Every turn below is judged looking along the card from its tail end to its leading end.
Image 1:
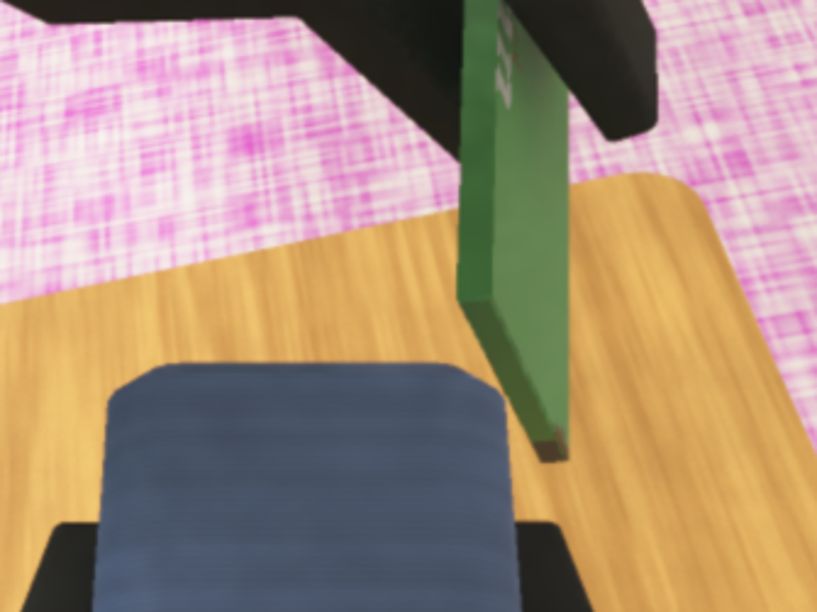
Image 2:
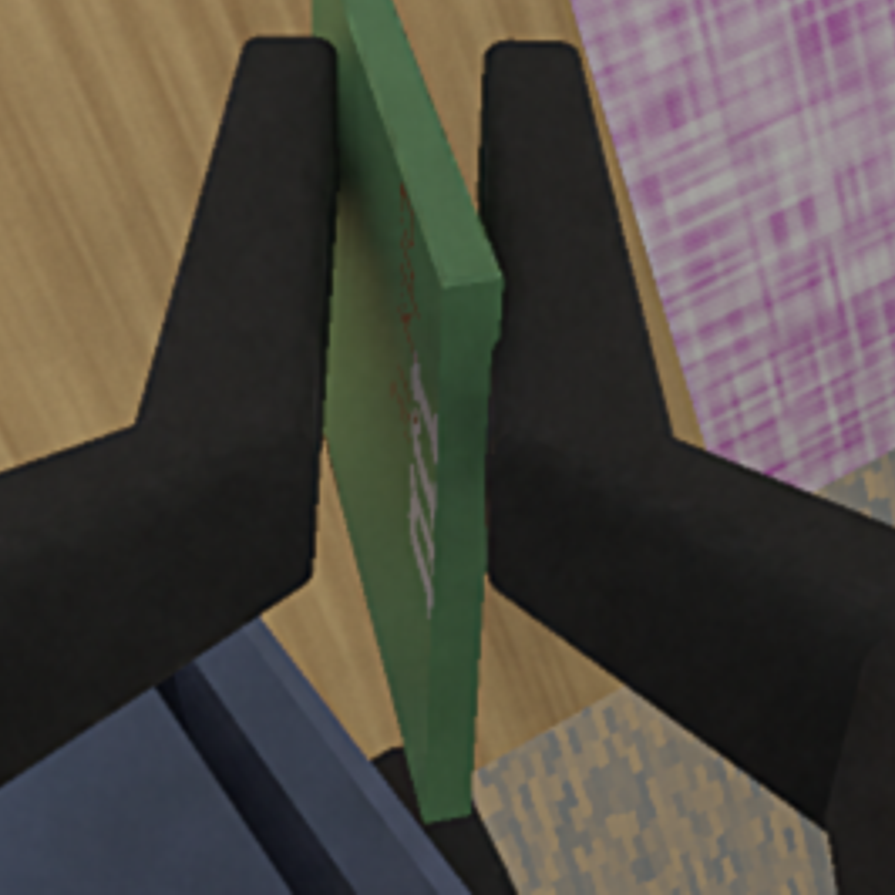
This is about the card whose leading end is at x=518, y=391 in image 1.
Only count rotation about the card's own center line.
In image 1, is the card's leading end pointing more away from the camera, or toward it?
Toward
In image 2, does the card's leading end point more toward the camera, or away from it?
Away
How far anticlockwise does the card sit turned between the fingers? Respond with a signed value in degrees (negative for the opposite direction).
13.8
